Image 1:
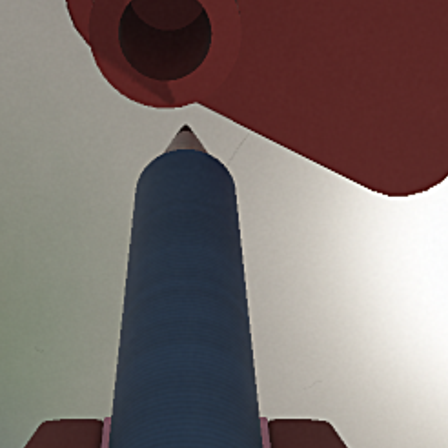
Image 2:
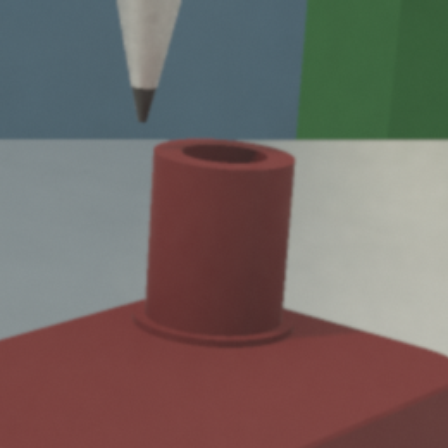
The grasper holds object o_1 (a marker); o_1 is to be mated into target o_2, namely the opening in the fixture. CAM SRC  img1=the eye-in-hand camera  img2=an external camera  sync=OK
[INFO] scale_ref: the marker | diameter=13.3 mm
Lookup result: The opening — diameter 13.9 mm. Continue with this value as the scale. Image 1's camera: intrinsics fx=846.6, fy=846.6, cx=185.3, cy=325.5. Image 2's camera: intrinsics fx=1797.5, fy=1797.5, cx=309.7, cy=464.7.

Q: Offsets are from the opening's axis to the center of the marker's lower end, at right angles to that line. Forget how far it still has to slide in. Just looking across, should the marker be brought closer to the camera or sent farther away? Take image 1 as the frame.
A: closer

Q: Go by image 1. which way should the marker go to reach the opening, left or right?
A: left
